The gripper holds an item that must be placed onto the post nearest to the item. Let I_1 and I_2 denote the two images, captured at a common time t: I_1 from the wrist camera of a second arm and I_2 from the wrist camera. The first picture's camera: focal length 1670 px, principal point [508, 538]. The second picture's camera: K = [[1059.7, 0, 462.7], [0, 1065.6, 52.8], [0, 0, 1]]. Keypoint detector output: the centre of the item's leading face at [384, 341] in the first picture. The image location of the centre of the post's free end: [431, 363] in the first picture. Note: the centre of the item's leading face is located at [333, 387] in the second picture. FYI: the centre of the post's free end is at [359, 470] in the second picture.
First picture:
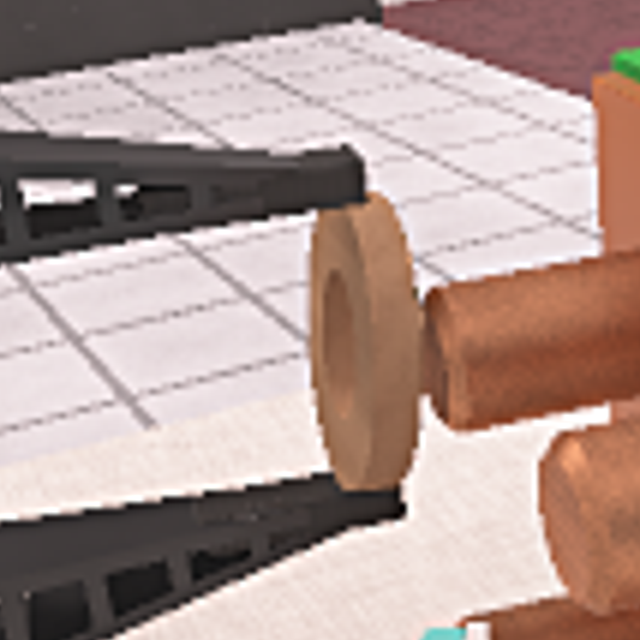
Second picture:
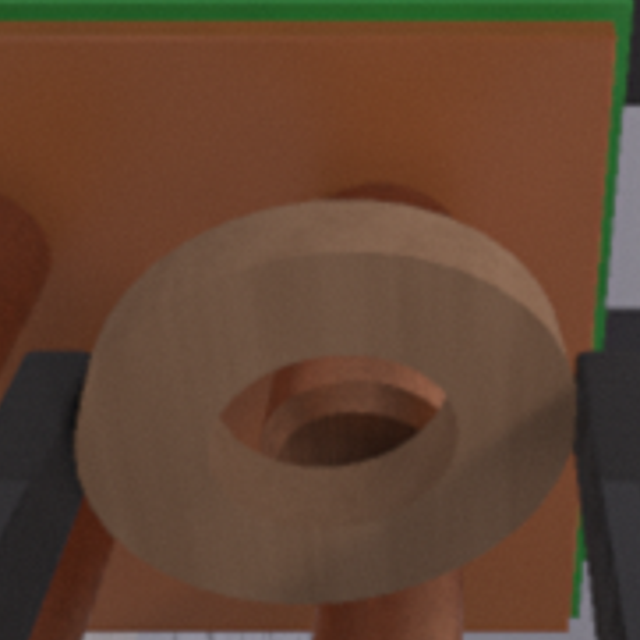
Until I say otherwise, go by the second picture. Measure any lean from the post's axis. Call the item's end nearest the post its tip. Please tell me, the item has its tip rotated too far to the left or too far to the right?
Too far to the left.
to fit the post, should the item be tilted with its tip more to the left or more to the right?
right
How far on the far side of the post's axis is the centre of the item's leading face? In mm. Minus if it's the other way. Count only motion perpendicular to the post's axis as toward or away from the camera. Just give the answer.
-14.2
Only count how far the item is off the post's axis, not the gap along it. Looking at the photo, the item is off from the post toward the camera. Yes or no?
Yes
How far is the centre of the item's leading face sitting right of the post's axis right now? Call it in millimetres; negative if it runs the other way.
-3.4
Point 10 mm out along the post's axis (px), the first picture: [358, 377]
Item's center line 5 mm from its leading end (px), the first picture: [349, 343]
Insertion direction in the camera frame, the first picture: [0.95, -0.21, 0.24]
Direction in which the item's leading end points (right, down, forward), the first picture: [0.95, -0.09, 0.31]
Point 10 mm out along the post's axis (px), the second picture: [350, 564]
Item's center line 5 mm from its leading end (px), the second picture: [335, 432]
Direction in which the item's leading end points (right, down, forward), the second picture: [-0.14, -0.49, 0.86]
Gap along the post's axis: 3.0 mm
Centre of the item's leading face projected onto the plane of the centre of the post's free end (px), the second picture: [336, 361]
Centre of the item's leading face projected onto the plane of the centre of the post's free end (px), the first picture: [404, 338]
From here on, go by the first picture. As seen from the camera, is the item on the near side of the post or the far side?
far
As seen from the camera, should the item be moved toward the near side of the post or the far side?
near
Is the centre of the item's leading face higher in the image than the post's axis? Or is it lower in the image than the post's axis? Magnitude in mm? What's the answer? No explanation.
Higher, 4.1 mm
